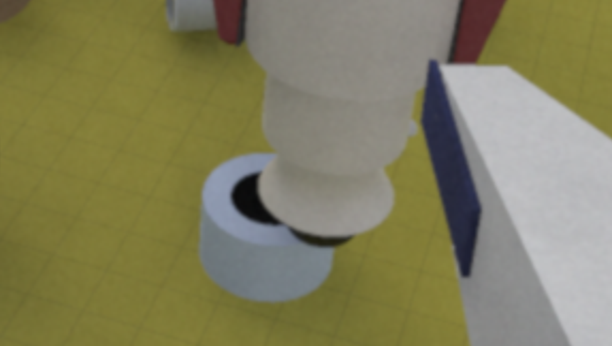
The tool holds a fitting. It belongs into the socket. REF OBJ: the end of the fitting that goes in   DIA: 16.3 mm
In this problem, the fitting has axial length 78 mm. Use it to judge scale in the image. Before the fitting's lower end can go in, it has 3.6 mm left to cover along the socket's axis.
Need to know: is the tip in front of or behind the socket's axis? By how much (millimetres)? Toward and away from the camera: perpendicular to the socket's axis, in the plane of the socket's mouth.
In front, 10.2 mm

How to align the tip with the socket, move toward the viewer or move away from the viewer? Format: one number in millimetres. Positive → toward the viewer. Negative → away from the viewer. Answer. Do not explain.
-10.2

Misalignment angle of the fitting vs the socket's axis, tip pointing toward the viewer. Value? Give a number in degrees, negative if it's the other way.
0

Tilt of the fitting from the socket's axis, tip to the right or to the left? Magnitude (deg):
0°
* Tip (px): [321, 223]
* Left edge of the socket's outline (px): [230, 192]
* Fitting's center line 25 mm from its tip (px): [333, 134]
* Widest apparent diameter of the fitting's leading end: 71 px
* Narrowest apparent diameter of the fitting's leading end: 48 px
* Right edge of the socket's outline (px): [312, 202]
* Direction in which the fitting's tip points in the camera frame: [-0.04, 0.79, 0.61]
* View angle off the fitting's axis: 48°
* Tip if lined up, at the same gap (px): [272, 186]
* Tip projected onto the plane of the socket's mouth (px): [319, 234]
